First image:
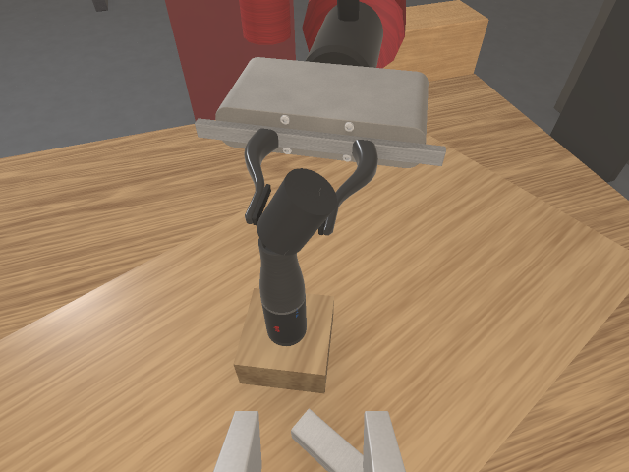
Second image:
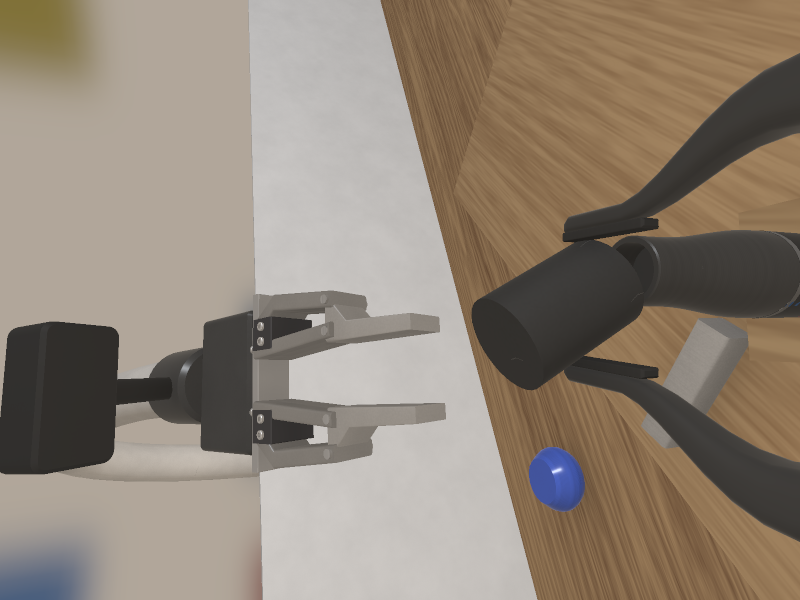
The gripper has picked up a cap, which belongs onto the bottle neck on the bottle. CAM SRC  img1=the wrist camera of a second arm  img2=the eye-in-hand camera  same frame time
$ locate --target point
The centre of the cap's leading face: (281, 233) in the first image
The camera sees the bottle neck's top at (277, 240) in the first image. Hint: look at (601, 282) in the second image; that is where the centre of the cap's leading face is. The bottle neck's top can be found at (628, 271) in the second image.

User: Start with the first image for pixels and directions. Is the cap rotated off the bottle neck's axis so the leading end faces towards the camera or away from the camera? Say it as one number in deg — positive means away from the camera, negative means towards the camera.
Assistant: 9

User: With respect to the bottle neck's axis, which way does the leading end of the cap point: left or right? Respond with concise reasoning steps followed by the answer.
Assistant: Leading end at (281, 233)
30 mm back along its center line: (310, 192)
If it were straight, that would be at (276, 182)
The difference has a component of 32.8 px right
At about 2.5 px/mm, that's 32.8 / 2.5 = 13.1 mm
Its tail end leans asin(13.1 / 30) = 26° that way, so its leading end points left
=> left
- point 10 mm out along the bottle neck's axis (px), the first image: (275, 225)
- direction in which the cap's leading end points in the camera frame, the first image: [-0.45, 0.53, 0.72]
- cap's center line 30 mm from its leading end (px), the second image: (508, 342)
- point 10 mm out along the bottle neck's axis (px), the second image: (596, 270)
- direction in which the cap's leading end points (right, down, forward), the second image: [0.83, -0.46, 0.31]
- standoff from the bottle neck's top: 7.3 mm
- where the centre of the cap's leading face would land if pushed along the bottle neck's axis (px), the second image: (624, 282)
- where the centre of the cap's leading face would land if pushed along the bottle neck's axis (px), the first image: (282, 243)
